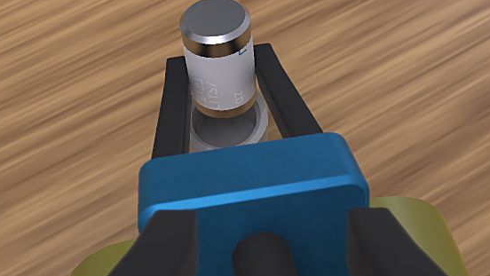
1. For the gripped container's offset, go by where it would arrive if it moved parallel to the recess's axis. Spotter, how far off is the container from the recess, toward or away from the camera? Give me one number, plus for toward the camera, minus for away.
-4.1 mm

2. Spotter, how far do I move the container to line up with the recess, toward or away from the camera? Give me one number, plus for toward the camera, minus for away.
+4.1 mm

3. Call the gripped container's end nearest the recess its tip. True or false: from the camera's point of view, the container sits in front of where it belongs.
False

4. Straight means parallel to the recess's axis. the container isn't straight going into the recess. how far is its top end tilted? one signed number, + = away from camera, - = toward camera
+16°

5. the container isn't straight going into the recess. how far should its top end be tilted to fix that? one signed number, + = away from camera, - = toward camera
-16°

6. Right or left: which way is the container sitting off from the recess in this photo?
right

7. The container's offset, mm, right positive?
1.5 mm

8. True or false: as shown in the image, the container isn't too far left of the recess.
True

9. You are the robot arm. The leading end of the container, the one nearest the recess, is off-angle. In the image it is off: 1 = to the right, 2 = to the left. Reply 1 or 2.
1
